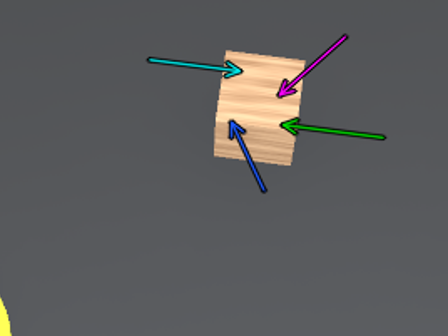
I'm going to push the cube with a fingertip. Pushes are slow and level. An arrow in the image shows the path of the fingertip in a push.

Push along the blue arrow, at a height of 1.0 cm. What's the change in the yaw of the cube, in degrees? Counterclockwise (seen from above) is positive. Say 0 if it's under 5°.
-35
